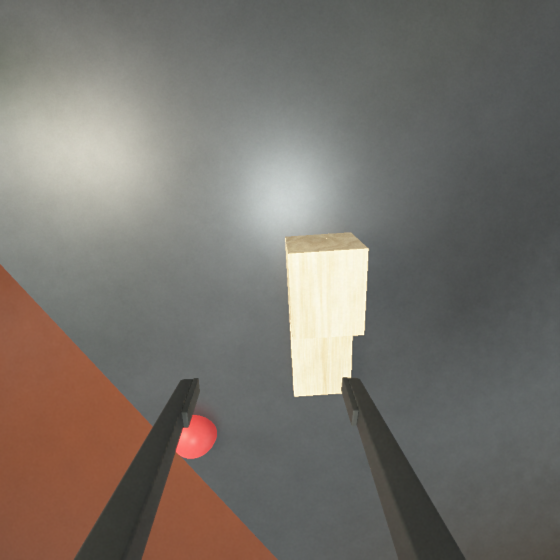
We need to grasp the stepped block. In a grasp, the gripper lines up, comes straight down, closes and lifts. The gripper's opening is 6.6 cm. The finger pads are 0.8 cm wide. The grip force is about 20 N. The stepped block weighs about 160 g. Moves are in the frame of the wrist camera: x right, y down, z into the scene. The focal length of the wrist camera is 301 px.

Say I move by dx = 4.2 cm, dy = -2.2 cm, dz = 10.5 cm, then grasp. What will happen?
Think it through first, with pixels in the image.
Open fingertips: (285, 312) and (366, 312)
Their height above the table: 2.9 cm
Way in: clear.
The fingers overlap it by 2.0 cm from their tips.
Width at the pads: 5.4 cm
Once gripped, the pads press on it head-on.
Weight: about 160 g
Center of mass: (322, 306), 0.3 cm horizontally from the middle of where it's gripped
The pads can hold that.
Answer: It's held firmly, and lifts cleanly.
